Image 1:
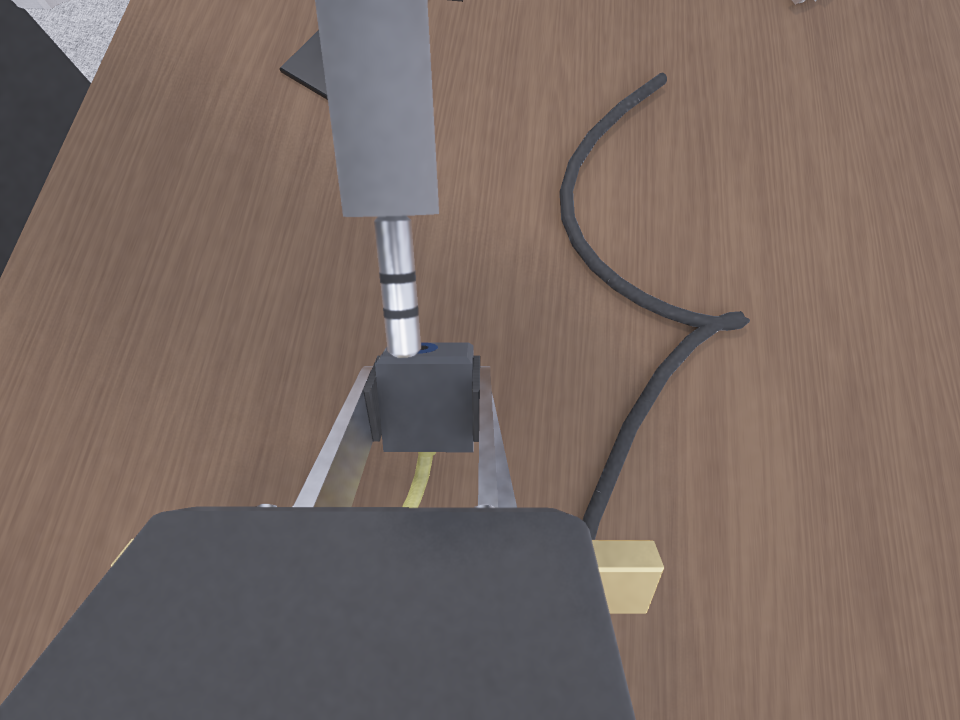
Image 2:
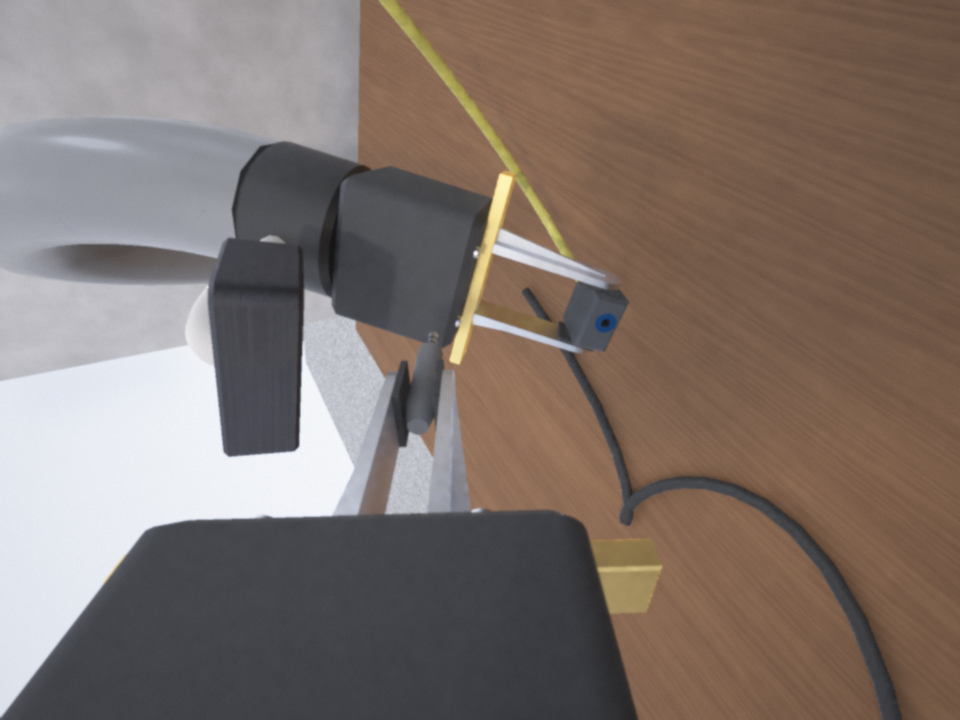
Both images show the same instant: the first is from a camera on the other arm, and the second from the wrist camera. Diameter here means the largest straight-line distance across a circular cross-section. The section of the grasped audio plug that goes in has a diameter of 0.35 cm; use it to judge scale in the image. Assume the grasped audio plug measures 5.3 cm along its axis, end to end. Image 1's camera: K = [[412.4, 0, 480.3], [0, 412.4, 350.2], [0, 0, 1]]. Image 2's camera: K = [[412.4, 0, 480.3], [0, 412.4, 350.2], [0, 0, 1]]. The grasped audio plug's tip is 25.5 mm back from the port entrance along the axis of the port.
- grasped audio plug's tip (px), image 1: [404, 353]
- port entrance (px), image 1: [421, 347]
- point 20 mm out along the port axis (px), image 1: [417, 281]
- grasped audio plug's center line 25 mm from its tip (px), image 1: [379, 79]
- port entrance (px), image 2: [605, 323]
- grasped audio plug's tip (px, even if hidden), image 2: [433, 334]
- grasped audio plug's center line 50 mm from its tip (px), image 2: [419, 419]
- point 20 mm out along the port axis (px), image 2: [618, 346]
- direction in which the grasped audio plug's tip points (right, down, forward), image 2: [-0.02, -0.51, 0.86]
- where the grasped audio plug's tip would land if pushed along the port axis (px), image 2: [438, 305]
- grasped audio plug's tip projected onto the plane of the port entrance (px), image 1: [418, 542]

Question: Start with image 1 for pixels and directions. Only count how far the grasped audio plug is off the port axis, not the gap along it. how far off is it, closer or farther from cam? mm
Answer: closer, 75.8 mm

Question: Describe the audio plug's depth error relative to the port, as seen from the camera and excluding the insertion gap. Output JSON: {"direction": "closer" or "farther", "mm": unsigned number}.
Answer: {"direction": "closer", "mm": 75.8}

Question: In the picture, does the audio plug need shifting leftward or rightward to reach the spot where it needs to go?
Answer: It needs shifting rightward.

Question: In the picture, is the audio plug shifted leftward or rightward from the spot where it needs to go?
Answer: It's shifted leftward.
